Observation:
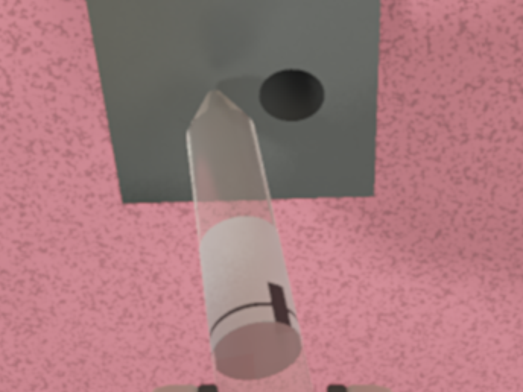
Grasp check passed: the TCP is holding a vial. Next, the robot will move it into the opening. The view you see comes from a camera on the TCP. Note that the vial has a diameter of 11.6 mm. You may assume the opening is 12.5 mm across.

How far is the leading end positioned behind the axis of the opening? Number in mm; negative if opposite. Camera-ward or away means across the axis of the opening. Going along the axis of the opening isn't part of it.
-3
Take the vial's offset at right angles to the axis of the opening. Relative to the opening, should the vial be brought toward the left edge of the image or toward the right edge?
It should be brought toward the right edge.
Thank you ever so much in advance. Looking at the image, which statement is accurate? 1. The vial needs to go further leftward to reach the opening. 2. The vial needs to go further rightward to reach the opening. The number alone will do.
2
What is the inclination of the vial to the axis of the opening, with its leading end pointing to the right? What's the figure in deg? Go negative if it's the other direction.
-10
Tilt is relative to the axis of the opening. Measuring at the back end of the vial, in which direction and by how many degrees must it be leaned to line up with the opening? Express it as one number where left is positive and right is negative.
+10°
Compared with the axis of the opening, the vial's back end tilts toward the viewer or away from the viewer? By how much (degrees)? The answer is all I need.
1° away
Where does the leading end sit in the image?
(214, 96)
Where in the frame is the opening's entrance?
(291, 95)
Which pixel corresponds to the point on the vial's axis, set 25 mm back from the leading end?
(231, 196)
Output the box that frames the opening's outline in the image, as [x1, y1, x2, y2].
[258, 68, 324, 121]
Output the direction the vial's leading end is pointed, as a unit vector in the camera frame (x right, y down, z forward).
[-0.17, -0.51, 0.85]
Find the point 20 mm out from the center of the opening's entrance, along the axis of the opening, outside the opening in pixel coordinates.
(294, 168)
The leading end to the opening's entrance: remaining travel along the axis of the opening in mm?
5 mm
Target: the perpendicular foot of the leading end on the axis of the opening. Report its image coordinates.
(292, 112)
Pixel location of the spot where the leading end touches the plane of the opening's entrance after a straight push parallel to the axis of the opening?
(216, 80)
